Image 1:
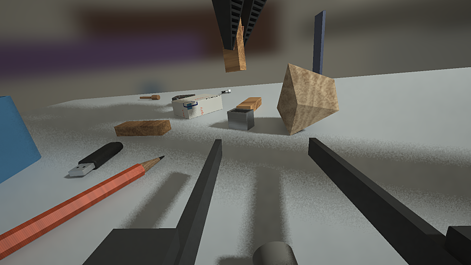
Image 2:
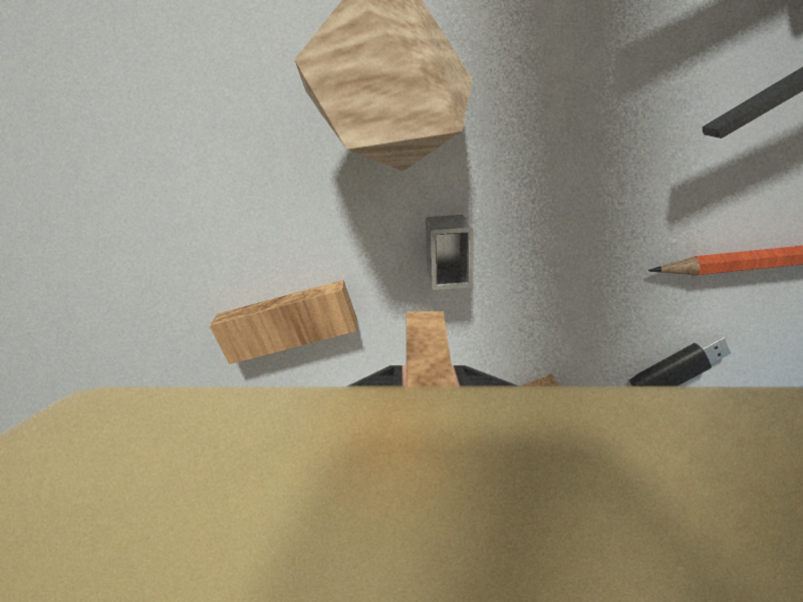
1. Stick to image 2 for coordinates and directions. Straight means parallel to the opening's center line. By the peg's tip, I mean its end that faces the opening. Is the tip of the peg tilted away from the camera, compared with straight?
No
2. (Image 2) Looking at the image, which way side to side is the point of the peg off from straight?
Right
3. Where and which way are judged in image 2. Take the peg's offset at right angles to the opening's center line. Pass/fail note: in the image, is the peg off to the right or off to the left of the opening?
Off to the left
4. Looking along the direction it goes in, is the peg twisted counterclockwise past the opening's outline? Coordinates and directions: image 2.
No.
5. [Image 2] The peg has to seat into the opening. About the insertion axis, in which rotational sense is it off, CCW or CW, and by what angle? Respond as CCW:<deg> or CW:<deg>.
CW:3
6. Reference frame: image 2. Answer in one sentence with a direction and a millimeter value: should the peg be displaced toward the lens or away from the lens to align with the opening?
It should be displaced 7.2 mm toward the lens.
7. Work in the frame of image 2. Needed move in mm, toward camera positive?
7.2 mm
